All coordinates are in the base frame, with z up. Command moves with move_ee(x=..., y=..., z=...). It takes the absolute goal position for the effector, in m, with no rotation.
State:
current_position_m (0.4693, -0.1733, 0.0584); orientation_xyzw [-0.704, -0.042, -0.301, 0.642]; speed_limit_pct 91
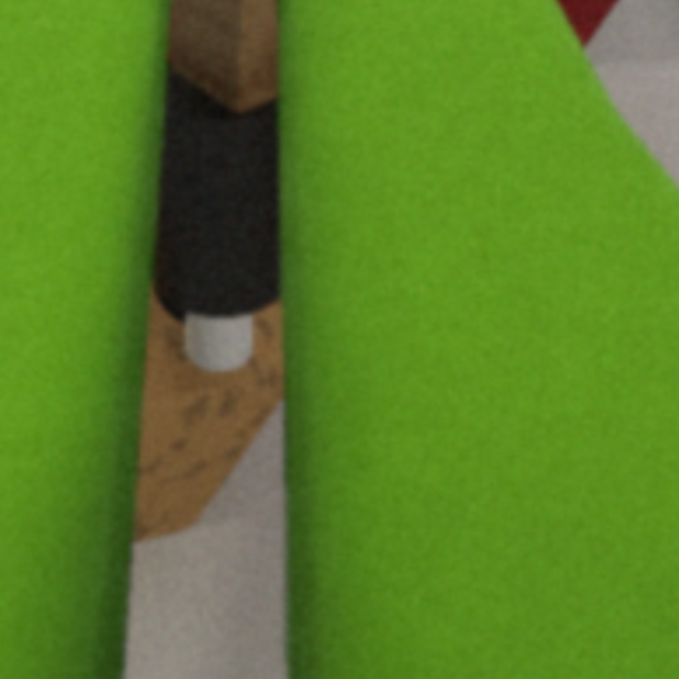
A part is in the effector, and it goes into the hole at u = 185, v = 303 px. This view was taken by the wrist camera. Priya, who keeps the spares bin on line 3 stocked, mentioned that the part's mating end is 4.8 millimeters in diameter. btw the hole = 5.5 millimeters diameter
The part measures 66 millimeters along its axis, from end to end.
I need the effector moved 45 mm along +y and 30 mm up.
move_ee(x=0.4693, y=-0.1283, z=0.0884)

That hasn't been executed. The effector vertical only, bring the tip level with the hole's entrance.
move_ee(x=0.4693, y=-0.1733, z=0.0559)

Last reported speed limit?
91%
